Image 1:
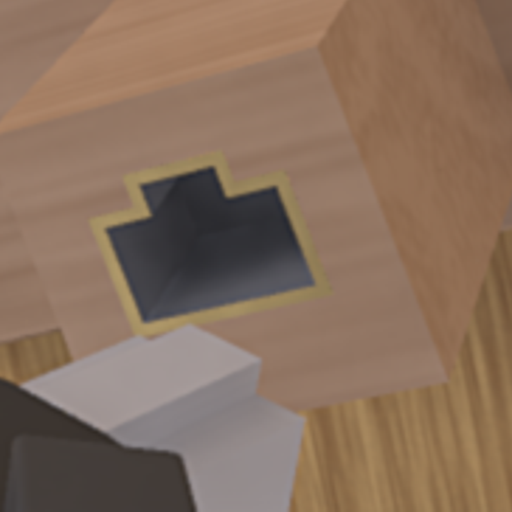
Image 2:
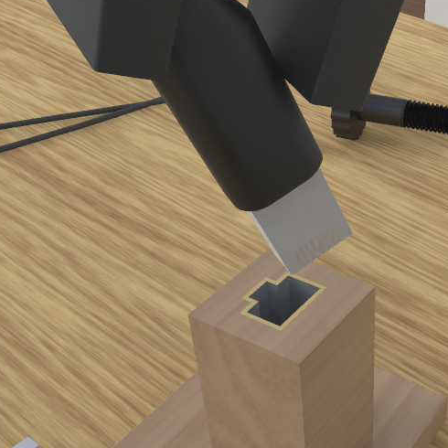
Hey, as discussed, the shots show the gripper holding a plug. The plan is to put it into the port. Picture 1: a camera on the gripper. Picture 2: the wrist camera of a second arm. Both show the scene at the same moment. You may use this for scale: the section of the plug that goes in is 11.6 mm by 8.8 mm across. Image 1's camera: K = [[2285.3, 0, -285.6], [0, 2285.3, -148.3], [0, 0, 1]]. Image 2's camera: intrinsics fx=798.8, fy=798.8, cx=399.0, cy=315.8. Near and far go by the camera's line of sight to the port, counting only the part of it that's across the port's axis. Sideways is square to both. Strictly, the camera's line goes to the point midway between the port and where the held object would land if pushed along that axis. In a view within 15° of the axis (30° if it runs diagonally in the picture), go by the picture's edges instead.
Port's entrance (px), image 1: (208, 255)
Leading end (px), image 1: (213, 425)
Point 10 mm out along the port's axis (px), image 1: (168, 320)
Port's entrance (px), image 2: (284, 300)
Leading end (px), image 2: (313, 245)
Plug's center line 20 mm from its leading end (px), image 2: (258, 148)
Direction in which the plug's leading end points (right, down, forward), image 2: [0.31, 0.61, 0.73]
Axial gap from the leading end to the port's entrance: 12.8 mm
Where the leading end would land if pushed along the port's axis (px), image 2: (316, 307)
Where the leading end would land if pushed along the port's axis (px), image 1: (261, 334)
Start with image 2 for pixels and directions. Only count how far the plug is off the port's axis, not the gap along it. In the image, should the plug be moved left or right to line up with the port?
Left
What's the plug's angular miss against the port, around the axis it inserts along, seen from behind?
30 degrees clockwise
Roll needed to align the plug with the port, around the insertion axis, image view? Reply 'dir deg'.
ccw 30
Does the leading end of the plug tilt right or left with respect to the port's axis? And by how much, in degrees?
21° right
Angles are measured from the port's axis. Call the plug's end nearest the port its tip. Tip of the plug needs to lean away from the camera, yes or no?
No
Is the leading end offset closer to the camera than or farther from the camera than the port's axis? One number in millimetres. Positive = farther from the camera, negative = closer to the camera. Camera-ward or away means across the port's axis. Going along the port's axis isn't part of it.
-2.4
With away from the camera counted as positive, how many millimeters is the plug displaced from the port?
-2.4 mm
